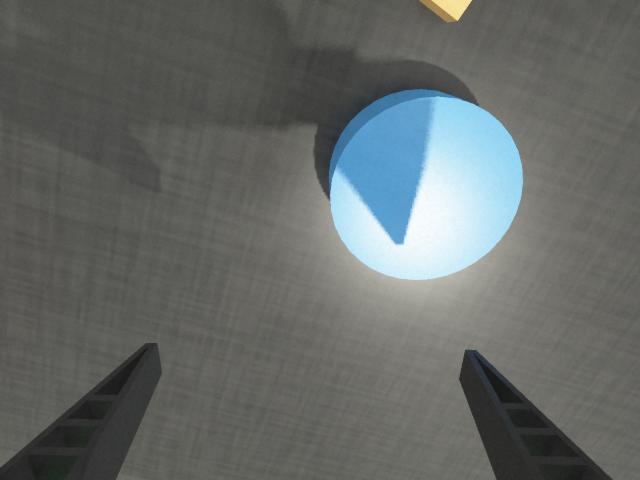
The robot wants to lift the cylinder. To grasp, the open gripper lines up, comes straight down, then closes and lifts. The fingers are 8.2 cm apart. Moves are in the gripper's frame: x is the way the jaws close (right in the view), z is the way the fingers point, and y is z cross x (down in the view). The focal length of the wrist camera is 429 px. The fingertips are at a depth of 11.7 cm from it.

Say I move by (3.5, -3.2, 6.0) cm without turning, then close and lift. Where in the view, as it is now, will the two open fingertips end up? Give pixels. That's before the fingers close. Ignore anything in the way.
(298, 183) and (520, 189)

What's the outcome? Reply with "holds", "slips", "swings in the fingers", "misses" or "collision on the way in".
holds
